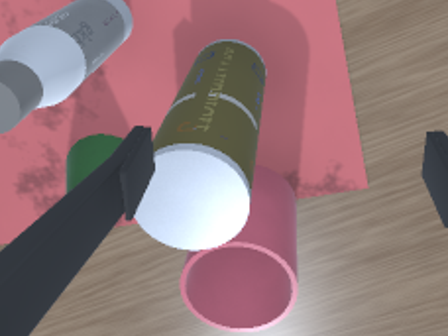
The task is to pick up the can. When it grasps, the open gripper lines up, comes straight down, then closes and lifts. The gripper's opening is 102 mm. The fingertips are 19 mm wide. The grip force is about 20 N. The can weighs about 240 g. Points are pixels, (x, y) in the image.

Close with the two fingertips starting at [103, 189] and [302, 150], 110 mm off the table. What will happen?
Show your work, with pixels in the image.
Way in: clear.
The fingers overlap it by 24 mm from their tips.
Width at the pads: 52 mm
Once gripped, the pads press on it head-on.
Weight: about 240 g
Center of mass: [214, 121], 1 mm horizontally from the middle of where it's gripped
The pads can hold that.
Answer: It's held firmly, and lifts cleanly.
